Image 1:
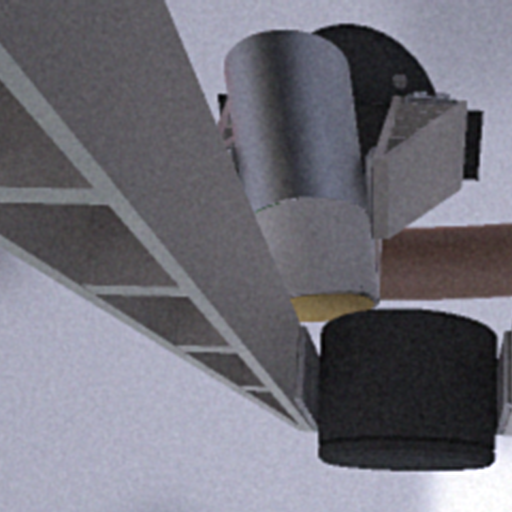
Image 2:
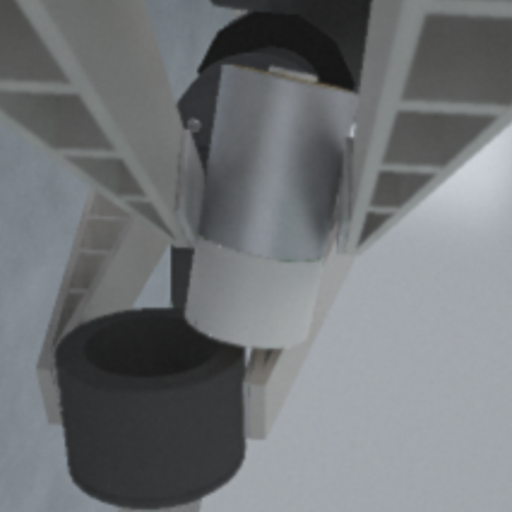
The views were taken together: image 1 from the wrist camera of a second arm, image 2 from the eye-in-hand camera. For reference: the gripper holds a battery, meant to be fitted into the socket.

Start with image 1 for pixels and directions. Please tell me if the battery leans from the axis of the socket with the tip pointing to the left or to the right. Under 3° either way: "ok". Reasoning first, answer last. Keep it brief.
Tip at (321, 309)
50 mm back along its center line: (287, 70)
If it were straight, that would be at (326, 84)
The difference has a component of 37.6 px to the left
At about 4.74 px/mm, that's 37.6 / 4.74 = 7.9 mm
Its back end leans asin(7.9 / 50) = 9° that way, so its tip points to the right
Final answer: Right
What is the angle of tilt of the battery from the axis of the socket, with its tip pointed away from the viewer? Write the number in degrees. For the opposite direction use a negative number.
5
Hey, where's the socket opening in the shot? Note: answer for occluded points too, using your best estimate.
(410, 337)
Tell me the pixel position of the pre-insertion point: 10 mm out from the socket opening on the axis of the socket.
(411, 293)
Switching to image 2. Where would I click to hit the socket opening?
(153, 344)
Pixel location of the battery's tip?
(247, 324)
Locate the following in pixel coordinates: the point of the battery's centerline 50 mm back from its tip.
(292, 78)
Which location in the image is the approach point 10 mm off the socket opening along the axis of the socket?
(150, 300)
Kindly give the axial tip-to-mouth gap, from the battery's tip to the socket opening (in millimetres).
5.1 mm
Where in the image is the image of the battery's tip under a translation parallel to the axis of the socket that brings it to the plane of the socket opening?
(246, 345)
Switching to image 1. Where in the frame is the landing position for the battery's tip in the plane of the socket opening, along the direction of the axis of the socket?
(320, 332)
